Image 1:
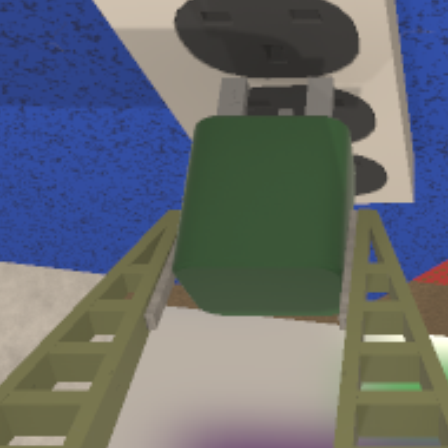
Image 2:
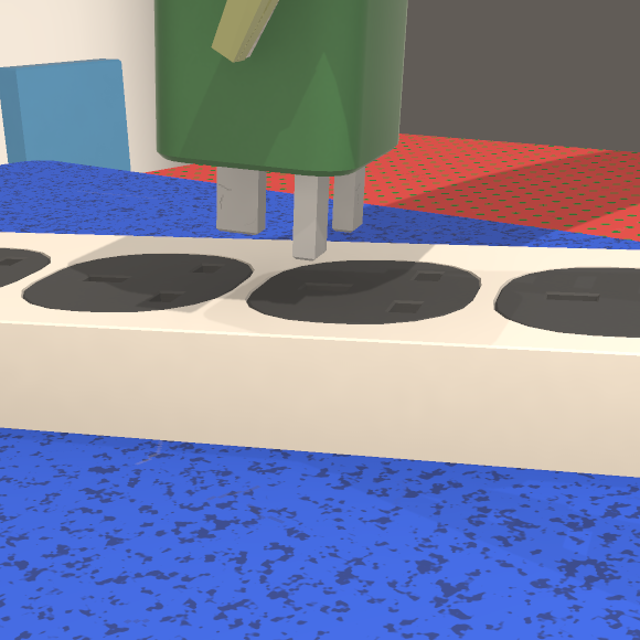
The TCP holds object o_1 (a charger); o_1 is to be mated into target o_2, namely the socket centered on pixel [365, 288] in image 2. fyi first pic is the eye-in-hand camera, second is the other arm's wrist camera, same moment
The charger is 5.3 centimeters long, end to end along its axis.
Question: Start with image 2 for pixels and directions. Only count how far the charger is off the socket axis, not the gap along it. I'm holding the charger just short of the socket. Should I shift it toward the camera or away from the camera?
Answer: I should shift it toward the camera.

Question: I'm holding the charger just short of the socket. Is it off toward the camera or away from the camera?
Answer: It's off away from the camera.

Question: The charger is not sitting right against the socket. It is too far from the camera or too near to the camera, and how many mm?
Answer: Too far from the camera, by 2.6 mm.

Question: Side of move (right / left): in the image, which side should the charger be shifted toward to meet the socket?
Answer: Right

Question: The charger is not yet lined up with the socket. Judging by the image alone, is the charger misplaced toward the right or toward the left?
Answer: Toward the left

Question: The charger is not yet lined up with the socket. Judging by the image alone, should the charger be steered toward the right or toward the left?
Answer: Toward the right

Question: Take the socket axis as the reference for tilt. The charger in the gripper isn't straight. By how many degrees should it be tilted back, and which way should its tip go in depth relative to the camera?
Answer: 2°, tip toward the camera

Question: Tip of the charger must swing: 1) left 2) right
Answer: 2

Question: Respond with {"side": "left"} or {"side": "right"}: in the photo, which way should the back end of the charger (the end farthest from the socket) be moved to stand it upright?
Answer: {"side": "left"}
